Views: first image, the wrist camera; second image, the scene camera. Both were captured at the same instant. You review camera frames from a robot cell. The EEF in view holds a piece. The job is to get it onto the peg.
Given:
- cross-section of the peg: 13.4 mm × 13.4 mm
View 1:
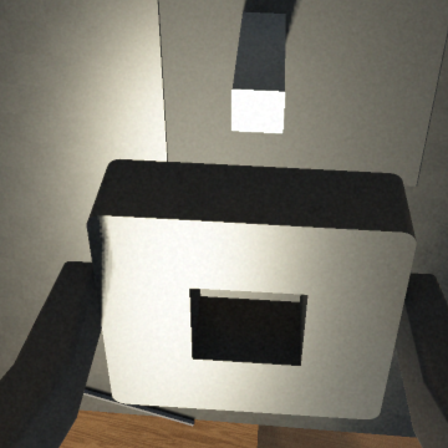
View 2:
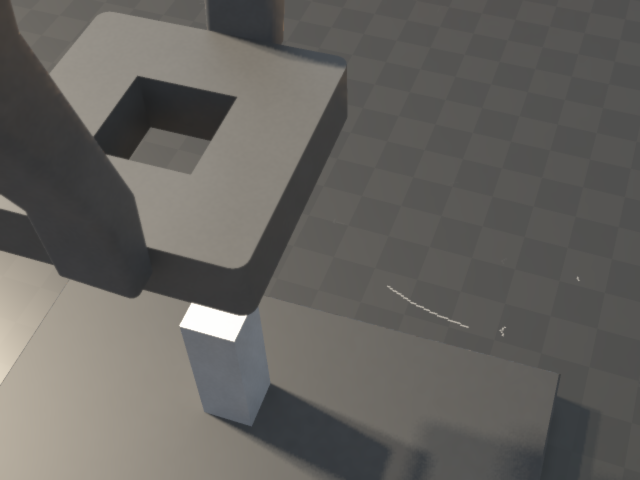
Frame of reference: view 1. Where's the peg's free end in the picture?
[257, 111]

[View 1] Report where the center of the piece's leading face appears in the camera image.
[251, 265]

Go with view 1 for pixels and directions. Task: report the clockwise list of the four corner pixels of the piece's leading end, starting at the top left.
[106, 157], [404, 172], [370, 355], [128, 339]

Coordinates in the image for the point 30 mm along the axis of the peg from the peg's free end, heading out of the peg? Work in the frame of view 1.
[251, 199]

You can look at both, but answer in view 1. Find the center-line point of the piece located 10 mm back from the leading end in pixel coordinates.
[248, 312]

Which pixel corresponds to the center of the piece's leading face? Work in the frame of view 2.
[174, 174]

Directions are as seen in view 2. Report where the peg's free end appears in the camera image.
[218, 310]

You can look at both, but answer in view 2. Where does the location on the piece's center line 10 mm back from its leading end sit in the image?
[165, 135]

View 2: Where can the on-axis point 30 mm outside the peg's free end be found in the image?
[199, 225]

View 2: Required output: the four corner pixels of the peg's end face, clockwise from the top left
[203, 280], [256, 294], [234, 341], [179, 326]

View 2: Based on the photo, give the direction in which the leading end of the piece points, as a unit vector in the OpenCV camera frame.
[0.03, 0.64, 0.77]

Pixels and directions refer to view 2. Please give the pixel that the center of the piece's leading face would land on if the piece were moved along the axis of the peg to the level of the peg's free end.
[207, 309]

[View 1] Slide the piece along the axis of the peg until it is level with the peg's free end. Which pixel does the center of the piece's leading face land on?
[260, 119]

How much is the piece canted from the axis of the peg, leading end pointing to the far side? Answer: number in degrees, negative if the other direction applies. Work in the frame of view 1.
0

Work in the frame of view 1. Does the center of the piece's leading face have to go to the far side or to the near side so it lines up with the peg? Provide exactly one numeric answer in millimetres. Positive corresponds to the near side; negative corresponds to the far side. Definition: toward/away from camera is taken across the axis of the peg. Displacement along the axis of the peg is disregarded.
2.5

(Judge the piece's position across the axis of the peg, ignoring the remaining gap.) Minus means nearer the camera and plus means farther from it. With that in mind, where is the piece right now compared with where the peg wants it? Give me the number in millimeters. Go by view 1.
+2.5 mm

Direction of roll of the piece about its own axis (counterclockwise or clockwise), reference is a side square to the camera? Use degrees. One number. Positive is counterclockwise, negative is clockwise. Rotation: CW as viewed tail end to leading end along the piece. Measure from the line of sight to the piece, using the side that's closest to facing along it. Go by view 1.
1

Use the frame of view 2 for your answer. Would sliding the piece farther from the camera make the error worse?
Yes
